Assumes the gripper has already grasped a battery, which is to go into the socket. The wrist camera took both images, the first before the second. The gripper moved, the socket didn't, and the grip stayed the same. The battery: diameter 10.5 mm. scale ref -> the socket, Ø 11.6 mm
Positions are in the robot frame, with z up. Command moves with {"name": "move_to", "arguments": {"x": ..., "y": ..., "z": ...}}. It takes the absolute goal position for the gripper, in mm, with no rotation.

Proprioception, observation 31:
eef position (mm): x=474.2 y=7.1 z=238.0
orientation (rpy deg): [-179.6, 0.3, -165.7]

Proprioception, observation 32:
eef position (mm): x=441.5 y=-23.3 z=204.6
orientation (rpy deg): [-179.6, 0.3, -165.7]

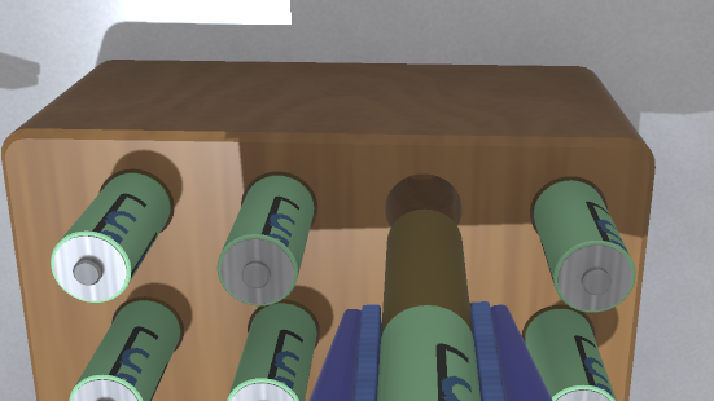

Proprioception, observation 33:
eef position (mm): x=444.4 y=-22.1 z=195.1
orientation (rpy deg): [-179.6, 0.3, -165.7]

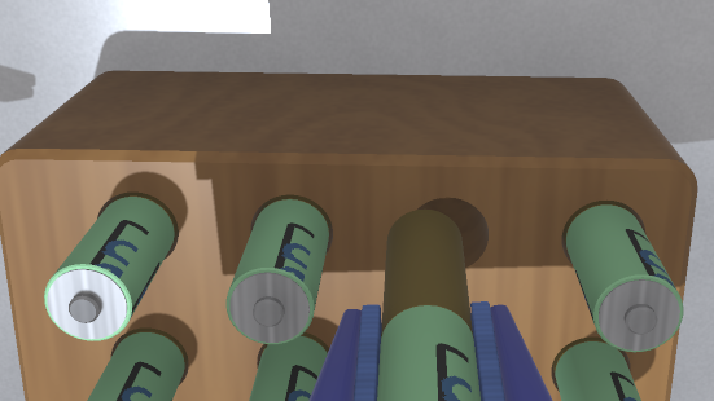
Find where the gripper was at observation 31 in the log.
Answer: x=474.2 y=7.1 z=238.0
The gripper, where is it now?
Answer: x=444.4 y=-22.1 z=195.1
